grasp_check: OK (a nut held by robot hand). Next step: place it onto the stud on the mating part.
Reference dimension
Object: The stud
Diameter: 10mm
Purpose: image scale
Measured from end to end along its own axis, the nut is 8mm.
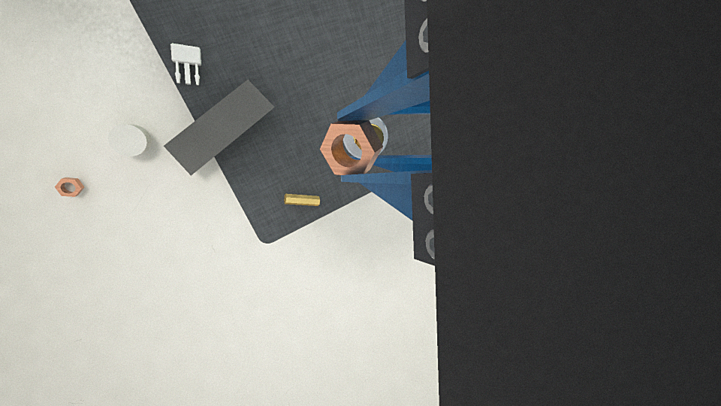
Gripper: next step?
Tilt the nut's rear end 26 degrees to the right and 10 degrees toward the top of the picture, pivoting on its leading end. Move the nut 5 mm to the right and 2 mm toward the top of the picture. Then guide it straight on.

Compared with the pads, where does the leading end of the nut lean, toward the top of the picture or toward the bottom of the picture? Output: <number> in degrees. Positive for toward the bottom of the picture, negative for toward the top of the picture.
-17
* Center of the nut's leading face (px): (356, 144)
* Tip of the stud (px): (369, 138)
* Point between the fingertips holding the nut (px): (349, 148)
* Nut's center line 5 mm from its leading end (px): (350, 148)
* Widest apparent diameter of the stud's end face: 29 px
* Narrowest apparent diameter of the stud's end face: 28 px
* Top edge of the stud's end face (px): (370, 123)
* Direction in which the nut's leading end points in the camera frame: [0.38, -0.39, 0.84]

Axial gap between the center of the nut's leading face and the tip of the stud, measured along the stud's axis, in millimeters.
Unclear from nearly end-on: about 0 to 7 mm. A side view would settle it.
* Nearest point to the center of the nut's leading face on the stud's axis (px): (371, 138)
